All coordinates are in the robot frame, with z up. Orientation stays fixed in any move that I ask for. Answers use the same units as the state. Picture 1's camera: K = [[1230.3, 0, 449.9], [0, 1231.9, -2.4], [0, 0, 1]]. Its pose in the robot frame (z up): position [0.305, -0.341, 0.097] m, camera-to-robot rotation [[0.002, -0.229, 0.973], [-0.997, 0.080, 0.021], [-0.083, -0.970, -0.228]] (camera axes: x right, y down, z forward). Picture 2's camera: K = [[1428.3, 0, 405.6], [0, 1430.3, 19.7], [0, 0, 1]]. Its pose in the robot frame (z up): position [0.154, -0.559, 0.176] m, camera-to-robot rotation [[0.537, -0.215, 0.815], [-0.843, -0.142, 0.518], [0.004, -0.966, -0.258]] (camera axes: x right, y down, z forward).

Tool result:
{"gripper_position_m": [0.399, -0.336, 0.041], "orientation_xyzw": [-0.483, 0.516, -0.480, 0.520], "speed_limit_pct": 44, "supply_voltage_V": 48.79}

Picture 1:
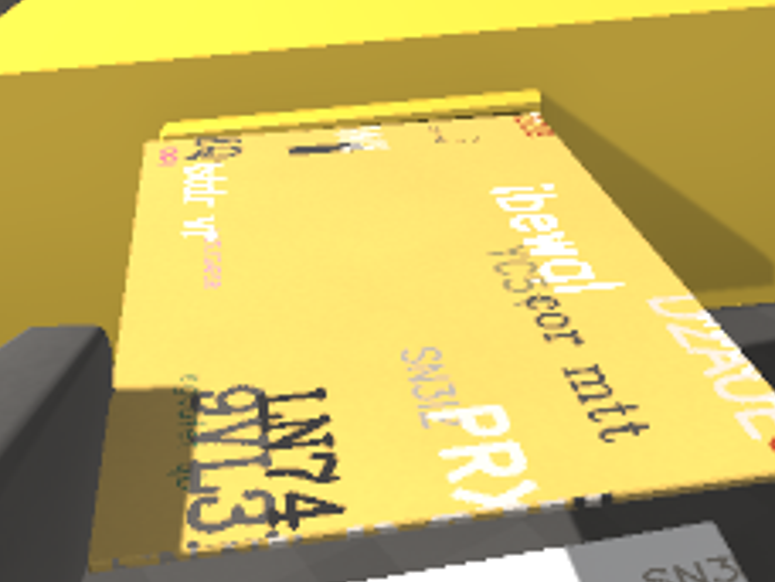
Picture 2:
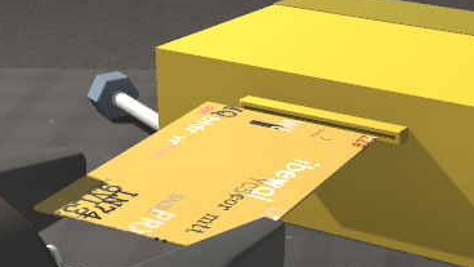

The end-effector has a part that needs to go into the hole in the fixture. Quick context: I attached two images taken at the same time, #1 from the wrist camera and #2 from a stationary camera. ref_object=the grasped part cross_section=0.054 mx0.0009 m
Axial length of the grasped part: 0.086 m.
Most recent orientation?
[-0.483, 0.516, -0.480, 0.520]
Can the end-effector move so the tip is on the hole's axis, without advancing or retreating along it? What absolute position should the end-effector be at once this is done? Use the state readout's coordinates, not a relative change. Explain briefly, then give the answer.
Now at [0.399, -0.336, 0.041]
Move by [0.000, 0.000, -0.005]
x: 0.399 + 0.000 = 0.399
y: -0.336 + 0.000 = -0.336
z: 0.041 - 0.005 = 0.036
Answer: [0.399, -0.336, 0.036]
